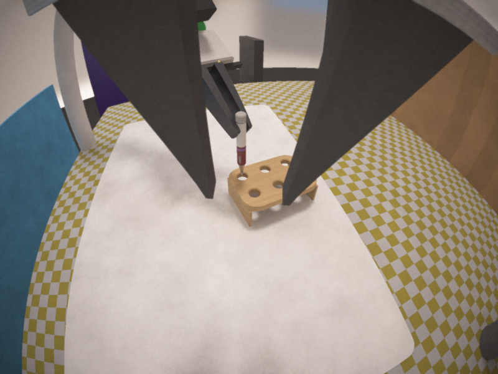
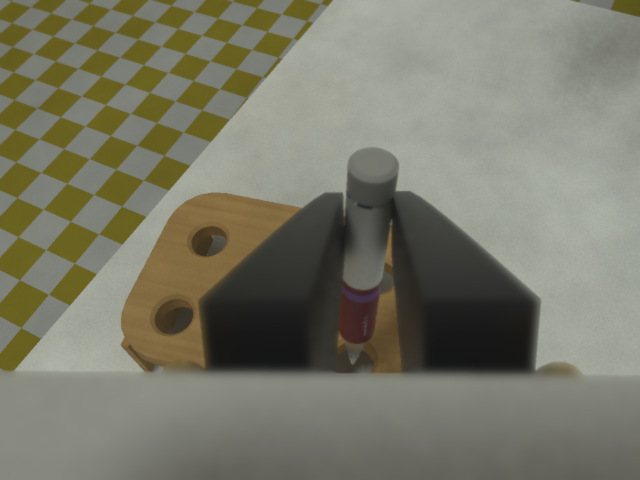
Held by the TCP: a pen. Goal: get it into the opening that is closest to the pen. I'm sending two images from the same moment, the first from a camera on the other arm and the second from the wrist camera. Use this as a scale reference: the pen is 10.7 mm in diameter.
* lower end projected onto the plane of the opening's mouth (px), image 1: [241, 175]
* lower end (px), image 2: [352, 362]
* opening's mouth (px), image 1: [242, 175]
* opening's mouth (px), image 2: [353, 359]
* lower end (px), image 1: [241, 175]
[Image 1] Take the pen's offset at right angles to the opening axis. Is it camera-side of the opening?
No.
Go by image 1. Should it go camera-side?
Yes.
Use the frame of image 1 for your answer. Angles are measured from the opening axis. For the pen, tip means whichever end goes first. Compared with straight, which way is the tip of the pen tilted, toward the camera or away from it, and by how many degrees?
Away from the camera, 7°
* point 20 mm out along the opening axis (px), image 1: [242, 162]
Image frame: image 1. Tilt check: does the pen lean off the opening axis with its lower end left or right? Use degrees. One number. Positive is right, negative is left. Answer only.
0
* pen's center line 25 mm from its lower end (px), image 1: [241, 160]
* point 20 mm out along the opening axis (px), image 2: [350, 334]
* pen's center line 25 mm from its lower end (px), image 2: [356, 322]
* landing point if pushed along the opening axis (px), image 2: [352, 363]
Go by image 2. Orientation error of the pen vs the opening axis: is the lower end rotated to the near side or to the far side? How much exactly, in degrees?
near side, 6 degrees
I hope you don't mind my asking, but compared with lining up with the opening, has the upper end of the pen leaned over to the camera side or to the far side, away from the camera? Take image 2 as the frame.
Far side
